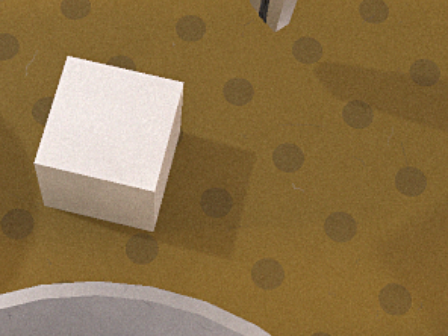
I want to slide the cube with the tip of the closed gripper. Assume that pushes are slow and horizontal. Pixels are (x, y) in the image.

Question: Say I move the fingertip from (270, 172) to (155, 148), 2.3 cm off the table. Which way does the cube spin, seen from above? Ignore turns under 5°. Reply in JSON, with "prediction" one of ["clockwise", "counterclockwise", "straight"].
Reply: {"prediction": "straight"}
